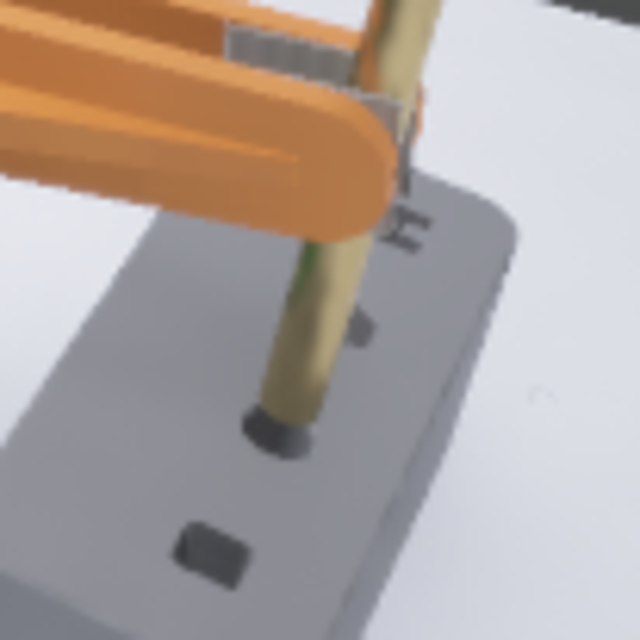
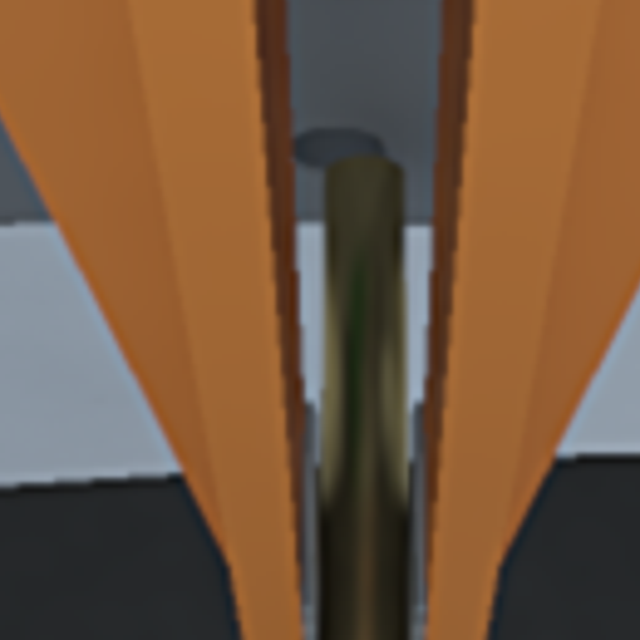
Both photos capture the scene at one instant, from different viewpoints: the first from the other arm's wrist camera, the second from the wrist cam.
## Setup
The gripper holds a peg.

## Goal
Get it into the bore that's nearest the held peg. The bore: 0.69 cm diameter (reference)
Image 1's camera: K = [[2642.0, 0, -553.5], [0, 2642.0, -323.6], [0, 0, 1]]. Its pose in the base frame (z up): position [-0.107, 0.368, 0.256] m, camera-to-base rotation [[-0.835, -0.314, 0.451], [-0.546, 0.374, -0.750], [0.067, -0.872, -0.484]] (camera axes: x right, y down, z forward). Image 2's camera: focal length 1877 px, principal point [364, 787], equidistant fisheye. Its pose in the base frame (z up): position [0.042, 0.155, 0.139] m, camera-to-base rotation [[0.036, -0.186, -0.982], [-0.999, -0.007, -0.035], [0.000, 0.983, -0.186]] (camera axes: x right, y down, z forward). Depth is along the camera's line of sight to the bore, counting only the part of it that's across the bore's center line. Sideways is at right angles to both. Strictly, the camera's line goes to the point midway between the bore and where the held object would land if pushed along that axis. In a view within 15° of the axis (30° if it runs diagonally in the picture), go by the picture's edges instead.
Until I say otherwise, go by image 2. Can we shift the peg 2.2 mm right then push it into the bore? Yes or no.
No. That move goes the wrong way. Move the peg 2.2 mm left. Then slide it straight in.
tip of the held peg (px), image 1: [289, 403]
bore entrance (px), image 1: [279, 431]
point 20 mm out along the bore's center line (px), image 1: [324, 279]
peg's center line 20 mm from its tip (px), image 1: [334, 250]
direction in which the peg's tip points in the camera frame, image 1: [-0.06, 0.87, 0.48]
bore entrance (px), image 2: [335, 152]
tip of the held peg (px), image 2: [365, 175]
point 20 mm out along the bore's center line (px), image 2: [333, 396]
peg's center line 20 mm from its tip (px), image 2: [364, 422]
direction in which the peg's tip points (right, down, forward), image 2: [0.00, -0.98, 0.19]
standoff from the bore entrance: 2.0 mm
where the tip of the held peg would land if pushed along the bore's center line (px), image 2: [365, 152]
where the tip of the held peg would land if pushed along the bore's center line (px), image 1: [285, 418]
